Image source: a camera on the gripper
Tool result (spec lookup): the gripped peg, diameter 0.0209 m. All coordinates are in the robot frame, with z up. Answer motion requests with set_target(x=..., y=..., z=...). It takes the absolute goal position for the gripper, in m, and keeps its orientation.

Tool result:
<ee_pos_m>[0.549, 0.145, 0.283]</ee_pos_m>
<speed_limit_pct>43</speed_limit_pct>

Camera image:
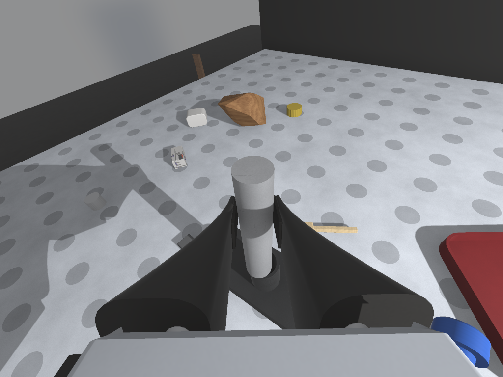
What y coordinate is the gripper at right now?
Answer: 0.145 m
